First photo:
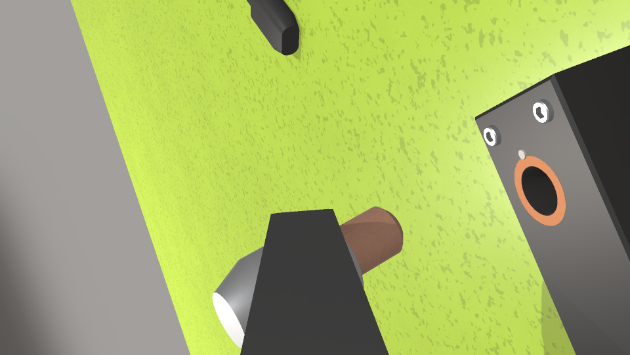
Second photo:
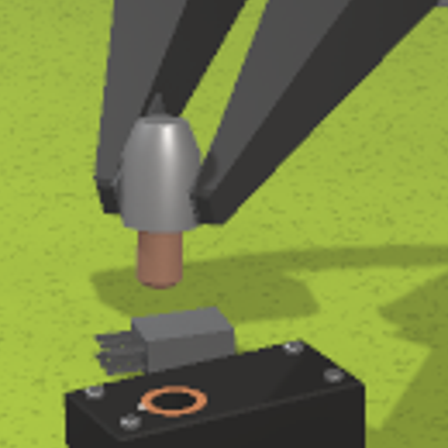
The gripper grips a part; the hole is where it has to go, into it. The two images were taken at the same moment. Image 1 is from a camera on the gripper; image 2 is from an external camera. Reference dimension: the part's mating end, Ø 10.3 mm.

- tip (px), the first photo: (391, 226)
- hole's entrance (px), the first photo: (539, 190)
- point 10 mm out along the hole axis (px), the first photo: (499, 208)
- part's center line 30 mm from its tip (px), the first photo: (264, 300)
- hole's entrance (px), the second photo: (173, 401)
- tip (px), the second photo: (159, 285)
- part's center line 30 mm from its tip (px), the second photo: (162, 153)
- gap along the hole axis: 31.4 mm
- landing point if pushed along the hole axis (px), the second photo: (163, 412)
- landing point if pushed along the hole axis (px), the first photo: (517, 173)
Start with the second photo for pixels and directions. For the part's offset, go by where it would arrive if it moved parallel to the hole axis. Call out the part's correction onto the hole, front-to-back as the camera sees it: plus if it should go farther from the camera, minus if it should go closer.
+6.2 mm
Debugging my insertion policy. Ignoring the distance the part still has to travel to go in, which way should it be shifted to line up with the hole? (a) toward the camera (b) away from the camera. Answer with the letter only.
b
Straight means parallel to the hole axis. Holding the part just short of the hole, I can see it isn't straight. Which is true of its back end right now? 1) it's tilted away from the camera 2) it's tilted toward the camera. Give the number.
1
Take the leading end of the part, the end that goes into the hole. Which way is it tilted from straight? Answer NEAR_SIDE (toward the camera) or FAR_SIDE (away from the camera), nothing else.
NEAR_SIDE
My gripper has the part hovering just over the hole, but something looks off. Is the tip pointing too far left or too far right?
Too far left.
